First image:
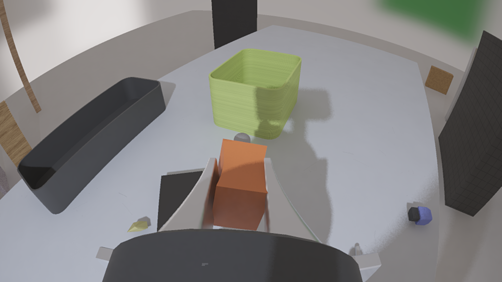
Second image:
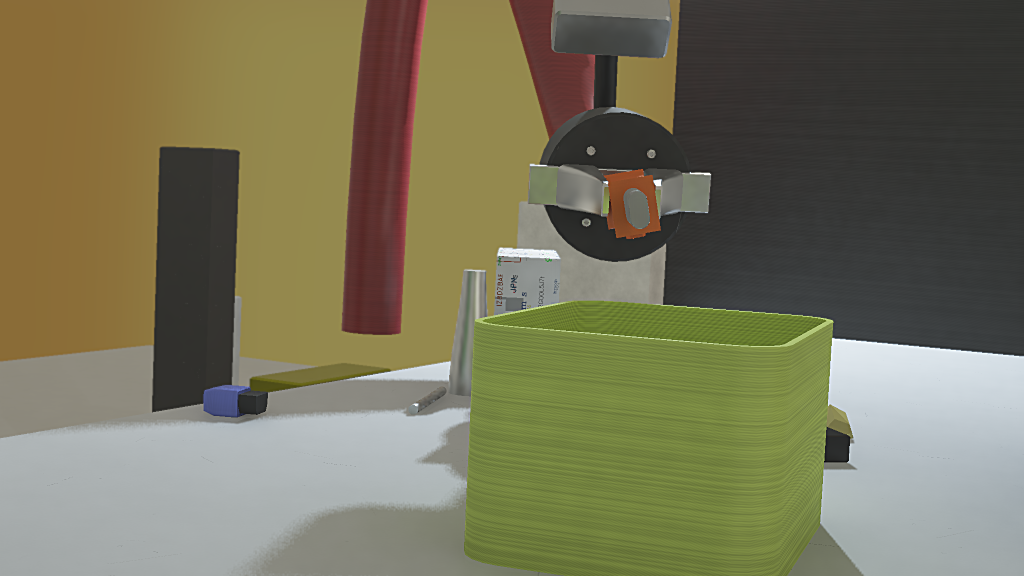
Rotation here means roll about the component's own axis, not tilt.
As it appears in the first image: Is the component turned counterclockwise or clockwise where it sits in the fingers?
clockwise
